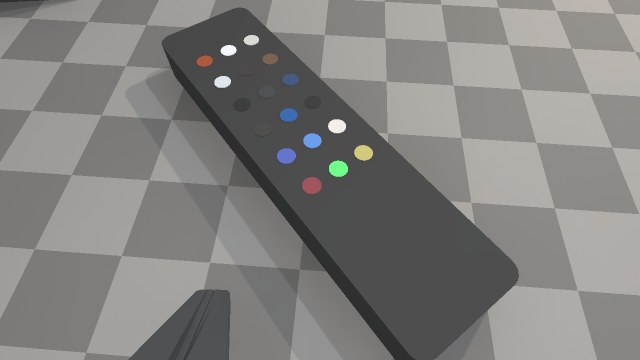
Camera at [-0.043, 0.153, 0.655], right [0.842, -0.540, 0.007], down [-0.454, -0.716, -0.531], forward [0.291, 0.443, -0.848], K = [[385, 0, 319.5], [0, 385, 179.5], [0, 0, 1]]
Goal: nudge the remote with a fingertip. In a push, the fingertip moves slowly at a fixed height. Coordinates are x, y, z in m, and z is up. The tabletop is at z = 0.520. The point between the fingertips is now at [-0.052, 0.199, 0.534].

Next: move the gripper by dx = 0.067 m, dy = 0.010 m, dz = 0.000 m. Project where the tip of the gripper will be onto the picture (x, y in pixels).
[368, 175]

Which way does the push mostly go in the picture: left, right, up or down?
right

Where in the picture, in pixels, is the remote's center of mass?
[306, 148]

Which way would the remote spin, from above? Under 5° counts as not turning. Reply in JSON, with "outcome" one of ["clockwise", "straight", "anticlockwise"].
{"outcome": "anticlockwise"}

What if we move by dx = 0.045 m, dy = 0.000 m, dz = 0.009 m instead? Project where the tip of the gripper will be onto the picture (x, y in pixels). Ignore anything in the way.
[336, 211]

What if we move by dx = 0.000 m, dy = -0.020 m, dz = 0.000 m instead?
[243, 352]

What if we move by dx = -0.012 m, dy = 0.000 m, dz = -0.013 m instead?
[189, 325]

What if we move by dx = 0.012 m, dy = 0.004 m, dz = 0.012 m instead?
[236, 251]

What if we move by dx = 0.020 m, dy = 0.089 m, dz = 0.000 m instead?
[171, 92]
